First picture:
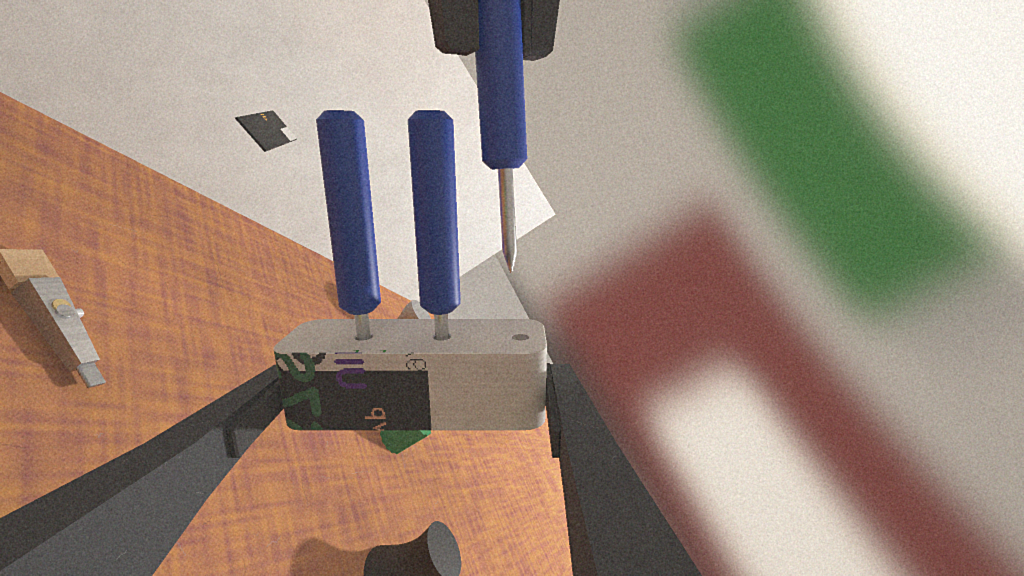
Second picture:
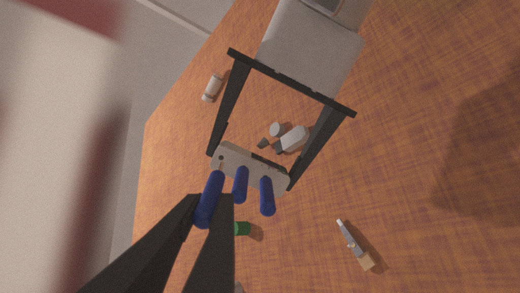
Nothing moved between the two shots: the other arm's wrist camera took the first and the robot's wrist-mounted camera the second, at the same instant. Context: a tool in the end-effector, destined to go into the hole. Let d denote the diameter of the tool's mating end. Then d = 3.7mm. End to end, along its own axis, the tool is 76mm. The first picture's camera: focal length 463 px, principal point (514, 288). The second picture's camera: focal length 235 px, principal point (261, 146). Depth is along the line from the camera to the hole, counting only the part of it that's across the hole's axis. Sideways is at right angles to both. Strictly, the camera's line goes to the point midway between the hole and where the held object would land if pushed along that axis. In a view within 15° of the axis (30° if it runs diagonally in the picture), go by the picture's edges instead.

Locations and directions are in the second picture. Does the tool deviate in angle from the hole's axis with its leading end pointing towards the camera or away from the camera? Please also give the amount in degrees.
towards, 5°
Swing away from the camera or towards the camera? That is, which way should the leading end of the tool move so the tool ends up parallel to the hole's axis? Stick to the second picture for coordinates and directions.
away
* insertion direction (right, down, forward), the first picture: [0.00, 0.95, 0.30]
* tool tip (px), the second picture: (222, 161)
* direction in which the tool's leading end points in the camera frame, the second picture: [-0.02, -0.34, 0.94]
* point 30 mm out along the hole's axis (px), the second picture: (214, 169)
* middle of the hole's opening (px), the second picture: (221, 157)
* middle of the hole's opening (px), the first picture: (520, 336)
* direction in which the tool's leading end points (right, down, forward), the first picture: [0.05, 0.97, 0.22]
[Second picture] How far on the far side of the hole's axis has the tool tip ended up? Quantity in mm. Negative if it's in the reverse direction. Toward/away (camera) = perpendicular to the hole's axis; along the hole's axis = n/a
-5.1
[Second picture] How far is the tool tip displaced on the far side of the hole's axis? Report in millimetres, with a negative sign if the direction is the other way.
-5.1
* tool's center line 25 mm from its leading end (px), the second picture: (217, 175)
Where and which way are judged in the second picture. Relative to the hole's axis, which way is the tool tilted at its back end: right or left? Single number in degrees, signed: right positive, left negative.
3
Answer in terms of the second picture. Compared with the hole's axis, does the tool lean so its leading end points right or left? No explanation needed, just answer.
left
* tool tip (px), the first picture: (510, 272)
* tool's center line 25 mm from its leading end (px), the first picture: (505, 170)
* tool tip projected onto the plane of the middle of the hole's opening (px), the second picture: (226, 154)
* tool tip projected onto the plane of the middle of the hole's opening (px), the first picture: (511, 344)
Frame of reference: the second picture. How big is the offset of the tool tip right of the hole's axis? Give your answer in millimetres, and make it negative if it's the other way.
2.4
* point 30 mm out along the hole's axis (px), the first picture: (520, 227)
